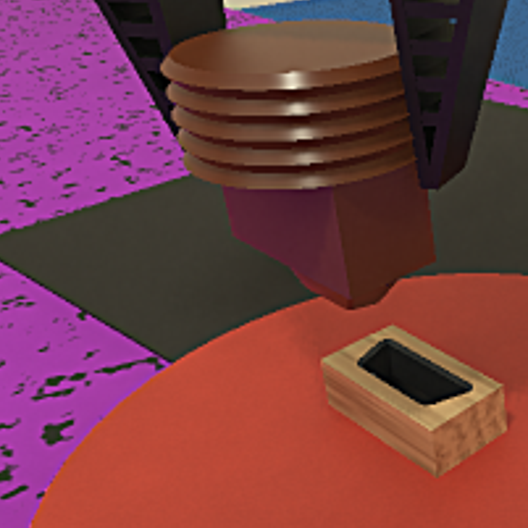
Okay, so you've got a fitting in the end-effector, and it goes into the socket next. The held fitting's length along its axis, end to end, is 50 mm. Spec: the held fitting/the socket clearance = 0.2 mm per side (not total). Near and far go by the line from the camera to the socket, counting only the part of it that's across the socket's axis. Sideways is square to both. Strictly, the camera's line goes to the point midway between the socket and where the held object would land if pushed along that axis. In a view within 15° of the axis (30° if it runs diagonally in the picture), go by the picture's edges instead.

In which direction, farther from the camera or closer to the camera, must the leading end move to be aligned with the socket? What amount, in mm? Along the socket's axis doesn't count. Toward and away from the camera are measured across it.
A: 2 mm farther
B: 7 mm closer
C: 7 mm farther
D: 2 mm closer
C

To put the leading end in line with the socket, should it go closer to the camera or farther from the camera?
farther

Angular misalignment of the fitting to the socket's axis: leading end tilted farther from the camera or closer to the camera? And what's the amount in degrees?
0 degrees

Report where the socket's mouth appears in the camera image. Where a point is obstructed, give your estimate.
(409, 372)

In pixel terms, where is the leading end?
(339, 292)

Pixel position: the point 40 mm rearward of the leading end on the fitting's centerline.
(305, 97)

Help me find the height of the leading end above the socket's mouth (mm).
27 mm

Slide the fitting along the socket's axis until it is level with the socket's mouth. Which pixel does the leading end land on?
(357, 403)
